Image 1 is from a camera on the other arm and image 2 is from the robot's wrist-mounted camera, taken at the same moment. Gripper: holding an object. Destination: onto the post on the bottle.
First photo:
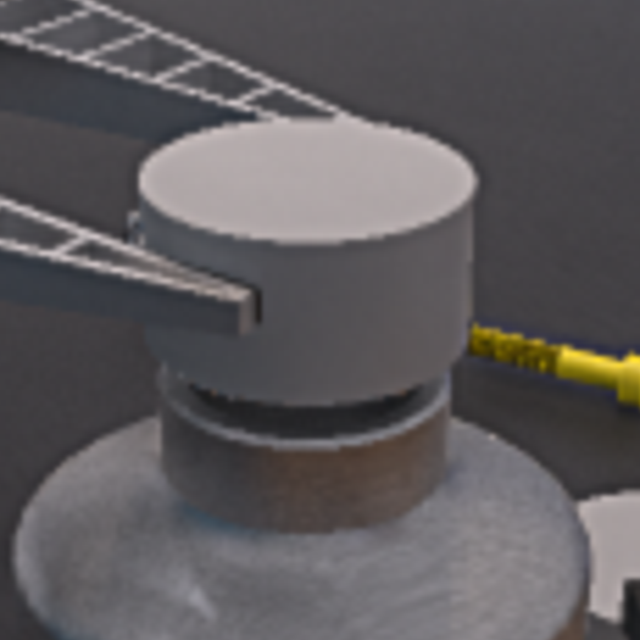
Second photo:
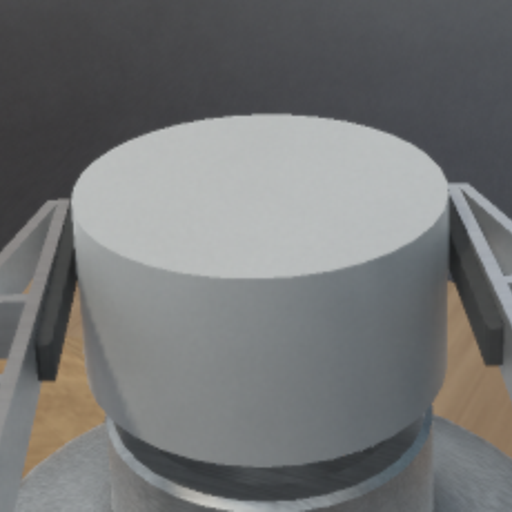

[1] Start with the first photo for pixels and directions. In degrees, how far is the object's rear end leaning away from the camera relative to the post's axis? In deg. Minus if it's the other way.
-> 0
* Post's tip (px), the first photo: (305, 369)
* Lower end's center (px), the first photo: (306, 328)
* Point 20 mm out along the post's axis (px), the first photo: (305, 249)
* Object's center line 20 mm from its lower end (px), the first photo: (306, 206)
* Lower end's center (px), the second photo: (264, 351)
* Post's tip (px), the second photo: (267, 395)
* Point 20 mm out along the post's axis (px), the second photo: (262, 265)
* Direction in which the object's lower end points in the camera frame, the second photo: [0.05, 0.96, 0.26]
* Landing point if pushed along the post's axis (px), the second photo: (266, 395)
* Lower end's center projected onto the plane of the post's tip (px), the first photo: (305, 369)
